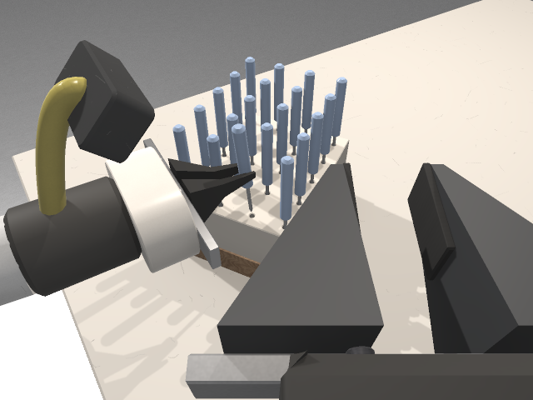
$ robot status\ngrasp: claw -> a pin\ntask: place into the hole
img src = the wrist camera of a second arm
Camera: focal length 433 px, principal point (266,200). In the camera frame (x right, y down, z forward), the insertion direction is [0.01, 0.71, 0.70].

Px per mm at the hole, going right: 1.3
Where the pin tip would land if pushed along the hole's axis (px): (251,216)
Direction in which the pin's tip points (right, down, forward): [0.06, 0.59, 0.80]
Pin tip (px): (251,212)

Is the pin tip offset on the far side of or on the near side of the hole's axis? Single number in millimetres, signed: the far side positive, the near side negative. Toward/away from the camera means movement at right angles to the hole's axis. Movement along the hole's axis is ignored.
-0.9

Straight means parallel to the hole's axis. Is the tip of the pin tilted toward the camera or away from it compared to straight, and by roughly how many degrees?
Away from the camera, 9°

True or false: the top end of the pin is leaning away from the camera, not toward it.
False
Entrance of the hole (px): (252,215)
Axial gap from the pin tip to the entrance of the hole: 5.0 mm

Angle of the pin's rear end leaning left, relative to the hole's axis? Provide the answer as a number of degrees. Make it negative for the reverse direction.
+4

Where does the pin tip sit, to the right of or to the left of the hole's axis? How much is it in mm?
0.4 mm left
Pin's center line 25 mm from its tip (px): (248,192)
